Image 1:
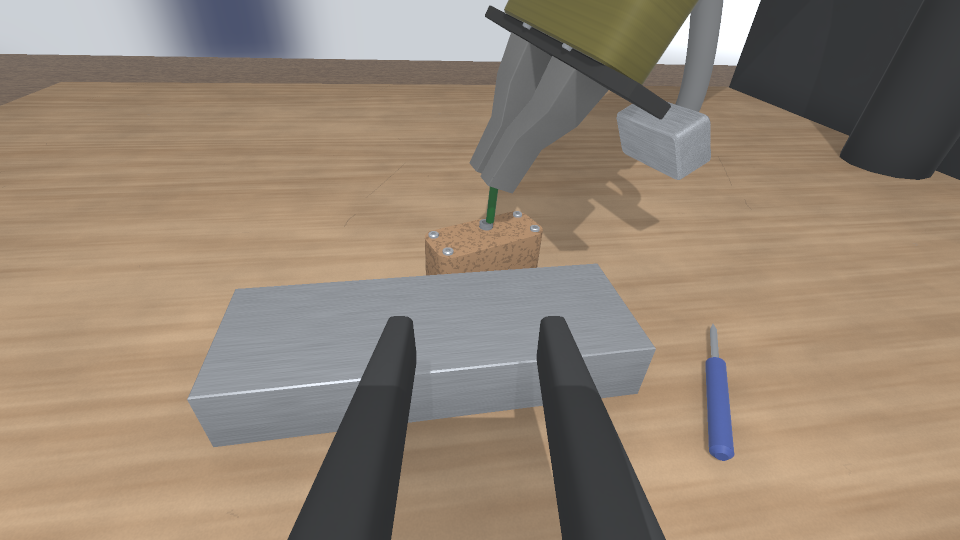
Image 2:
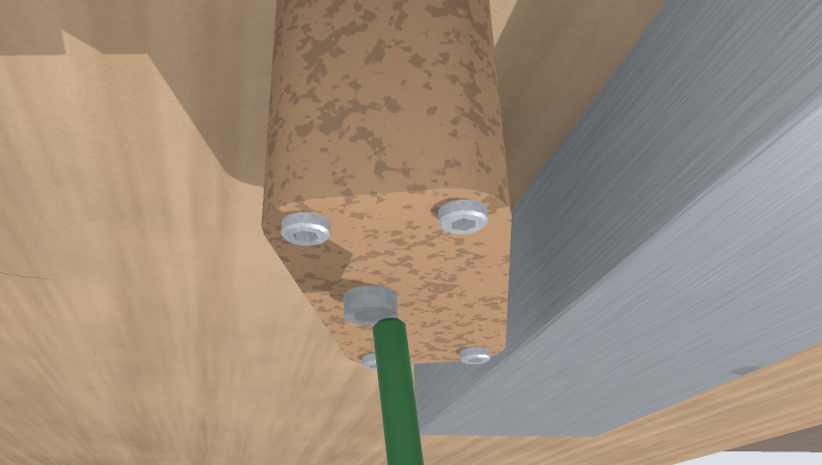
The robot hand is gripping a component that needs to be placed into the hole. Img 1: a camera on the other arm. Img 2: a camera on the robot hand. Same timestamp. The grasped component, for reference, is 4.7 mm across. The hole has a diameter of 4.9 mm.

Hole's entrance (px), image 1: [486, 222]
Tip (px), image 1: [489, 222]
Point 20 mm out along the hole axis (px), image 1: [488, 189]
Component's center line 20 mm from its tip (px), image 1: [493, 191]
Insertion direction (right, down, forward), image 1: [-0.04, 0.81, 0.58]
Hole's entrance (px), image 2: [370, 316]
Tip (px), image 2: [388, 321]
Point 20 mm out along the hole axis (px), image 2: [371, 462]
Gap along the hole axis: 1 mm
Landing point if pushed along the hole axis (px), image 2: [388, 313]
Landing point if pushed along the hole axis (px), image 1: [489, 224]

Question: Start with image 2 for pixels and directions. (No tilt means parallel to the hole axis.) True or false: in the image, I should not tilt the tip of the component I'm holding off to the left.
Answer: True

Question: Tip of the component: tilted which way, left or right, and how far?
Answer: 6° to the left

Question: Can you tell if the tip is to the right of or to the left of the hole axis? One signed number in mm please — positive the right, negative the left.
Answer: +2

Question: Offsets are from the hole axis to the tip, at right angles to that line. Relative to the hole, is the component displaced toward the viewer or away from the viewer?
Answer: Toward the viewer

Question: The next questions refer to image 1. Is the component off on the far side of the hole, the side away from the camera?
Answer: No

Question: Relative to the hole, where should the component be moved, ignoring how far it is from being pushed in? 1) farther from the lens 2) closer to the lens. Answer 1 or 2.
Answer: 1
